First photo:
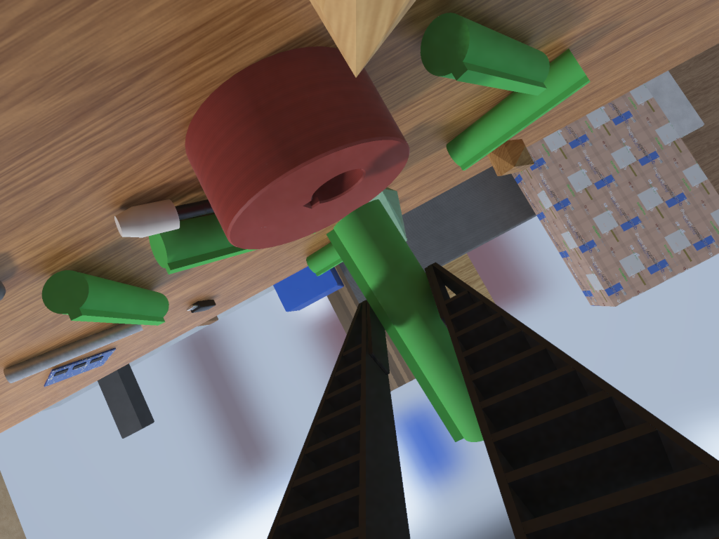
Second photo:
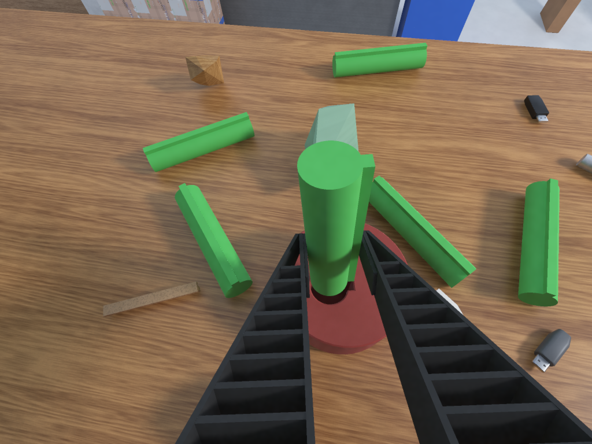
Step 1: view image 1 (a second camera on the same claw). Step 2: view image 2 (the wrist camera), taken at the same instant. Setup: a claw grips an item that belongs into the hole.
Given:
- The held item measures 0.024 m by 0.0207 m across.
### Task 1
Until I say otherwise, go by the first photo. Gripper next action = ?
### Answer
Tilt the item's tail end 4° left and 4° closer to the camera, pivoting on its tip. Move the item 0.9 mm left. Then slide it straight in.
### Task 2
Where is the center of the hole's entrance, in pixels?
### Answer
[338, 187]
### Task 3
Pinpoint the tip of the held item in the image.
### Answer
[356, 214]
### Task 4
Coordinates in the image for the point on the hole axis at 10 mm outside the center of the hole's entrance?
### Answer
[350, 209]
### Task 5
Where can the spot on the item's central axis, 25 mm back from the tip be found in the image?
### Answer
[391, 270]
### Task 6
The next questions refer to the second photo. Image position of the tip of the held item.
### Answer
[328, 278]
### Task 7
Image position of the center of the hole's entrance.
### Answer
[329, 285]
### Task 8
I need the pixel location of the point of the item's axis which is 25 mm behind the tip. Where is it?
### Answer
[329, 258]
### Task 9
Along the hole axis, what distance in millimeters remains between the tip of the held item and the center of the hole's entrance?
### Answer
13.0 mm
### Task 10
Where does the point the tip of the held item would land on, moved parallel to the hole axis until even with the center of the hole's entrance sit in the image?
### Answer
[327, 284]
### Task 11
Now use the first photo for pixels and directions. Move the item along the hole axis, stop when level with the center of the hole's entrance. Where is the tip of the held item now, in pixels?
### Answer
[340, 185]
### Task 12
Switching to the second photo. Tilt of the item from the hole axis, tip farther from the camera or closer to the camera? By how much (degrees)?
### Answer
4° closer
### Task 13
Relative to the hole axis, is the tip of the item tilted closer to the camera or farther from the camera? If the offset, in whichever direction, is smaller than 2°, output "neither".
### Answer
Closer
